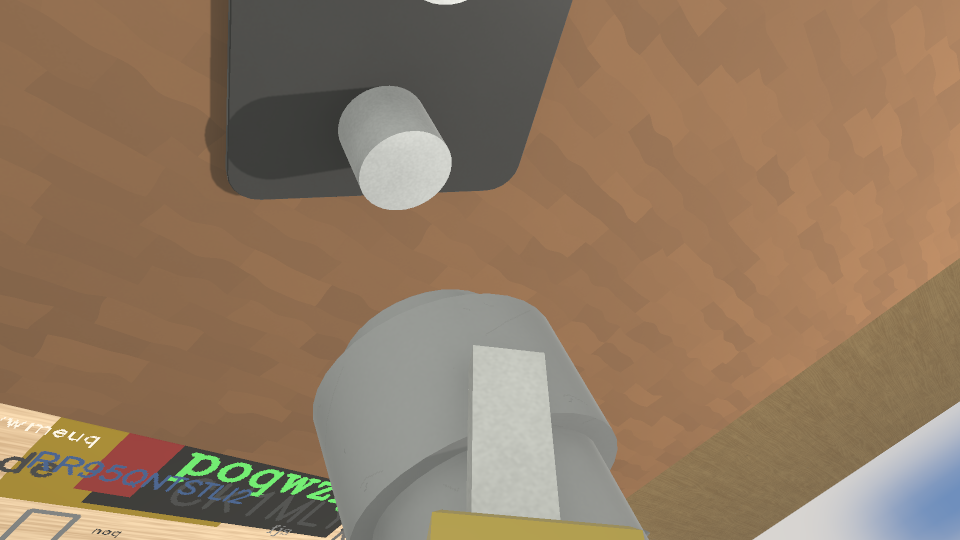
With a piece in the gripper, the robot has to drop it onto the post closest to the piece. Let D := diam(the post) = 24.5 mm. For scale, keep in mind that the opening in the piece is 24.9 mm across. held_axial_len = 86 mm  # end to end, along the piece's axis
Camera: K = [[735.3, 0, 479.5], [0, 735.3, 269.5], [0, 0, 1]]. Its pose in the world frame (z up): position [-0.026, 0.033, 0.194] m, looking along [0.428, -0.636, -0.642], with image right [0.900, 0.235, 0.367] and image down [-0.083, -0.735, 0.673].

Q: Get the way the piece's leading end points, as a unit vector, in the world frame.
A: [0.00, 0.00, -1.00]
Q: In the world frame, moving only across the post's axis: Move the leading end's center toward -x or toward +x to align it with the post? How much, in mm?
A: 14.6 mm +x
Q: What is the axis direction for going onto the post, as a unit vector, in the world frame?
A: [0.00, 0.00, -1.00]
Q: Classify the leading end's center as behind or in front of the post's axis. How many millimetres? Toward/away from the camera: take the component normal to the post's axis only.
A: 6.3 mm in front
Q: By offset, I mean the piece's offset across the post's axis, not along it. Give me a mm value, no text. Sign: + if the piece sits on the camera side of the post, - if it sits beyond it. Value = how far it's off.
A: 6.3
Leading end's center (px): [423, 349]
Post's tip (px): [406, 172]
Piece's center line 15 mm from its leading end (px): [449, 410]
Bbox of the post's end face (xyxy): [359, 131, 451, 210]
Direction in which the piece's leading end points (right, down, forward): [-0.37, -0.67, 0.64]
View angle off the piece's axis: 54°
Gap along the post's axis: 57.1 mm
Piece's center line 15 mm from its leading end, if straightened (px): [449, 410]
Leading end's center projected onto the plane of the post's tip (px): [349, 176]
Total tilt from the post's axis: 0°
